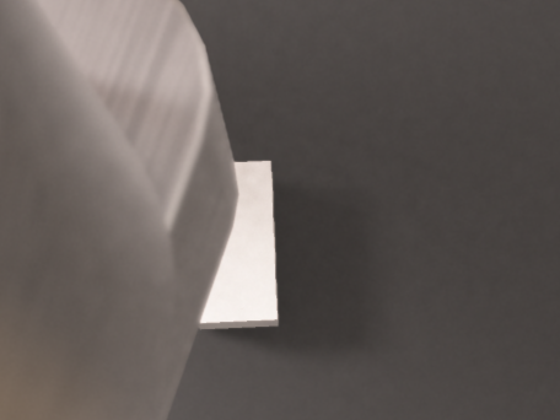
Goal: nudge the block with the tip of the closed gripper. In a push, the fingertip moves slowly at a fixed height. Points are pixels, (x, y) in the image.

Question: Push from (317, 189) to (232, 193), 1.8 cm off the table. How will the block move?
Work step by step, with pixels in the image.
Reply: In the image, it goes mostly left.
The center of mass is at (234, 247).
The push's line passes above the center of mass.
Pushing left, above the center of mass, turns it counterclockwise.
Answer: It slides, and turns counterclockwise by about 35° (seen from above).
